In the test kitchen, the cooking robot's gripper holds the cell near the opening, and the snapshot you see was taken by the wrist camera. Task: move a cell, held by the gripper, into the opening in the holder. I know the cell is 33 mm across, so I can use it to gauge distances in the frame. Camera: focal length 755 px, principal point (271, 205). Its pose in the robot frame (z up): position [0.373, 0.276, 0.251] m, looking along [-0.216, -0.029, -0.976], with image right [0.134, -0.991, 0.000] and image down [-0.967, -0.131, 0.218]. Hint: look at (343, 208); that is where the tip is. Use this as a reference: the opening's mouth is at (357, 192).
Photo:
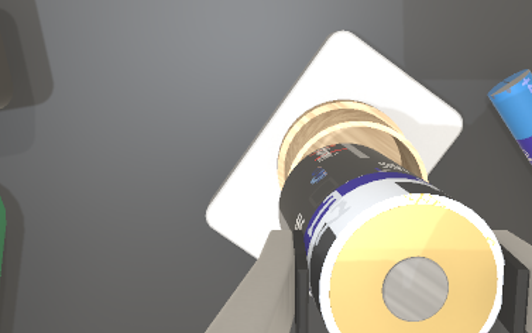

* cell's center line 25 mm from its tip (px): (366, 234)
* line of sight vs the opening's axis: 13.2°
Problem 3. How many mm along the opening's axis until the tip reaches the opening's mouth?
Can't tell exactly from nearly end-on: about 6 to 27 mm. A side view would settle it.
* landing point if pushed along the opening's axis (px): (339, 199)
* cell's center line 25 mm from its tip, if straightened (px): (354, 233)
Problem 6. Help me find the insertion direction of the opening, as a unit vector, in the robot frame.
[0.00, 0.00, -1.00]
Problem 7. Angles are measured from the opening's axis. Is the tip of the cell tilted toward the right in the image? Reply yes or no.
no
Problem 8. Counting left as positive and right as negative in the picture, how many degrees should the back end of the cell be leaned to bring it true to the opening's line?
6.1°
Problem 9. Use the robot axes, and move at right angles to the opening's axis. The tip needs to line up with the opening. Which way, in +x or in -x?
+x
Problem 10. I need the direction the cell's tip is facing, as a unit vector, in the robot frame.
[-0.01, 0.11, -0.99]
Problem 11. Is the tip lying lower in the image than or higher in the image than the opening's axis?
lower
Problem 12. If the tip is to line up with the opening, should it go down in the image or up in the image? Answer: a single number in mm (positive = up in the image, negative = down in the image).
2.1
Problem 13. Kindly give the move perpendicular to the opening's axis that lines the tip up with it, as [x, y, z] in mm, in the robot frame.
[2.7, -4.2, 0.0]
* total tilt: 6.2°
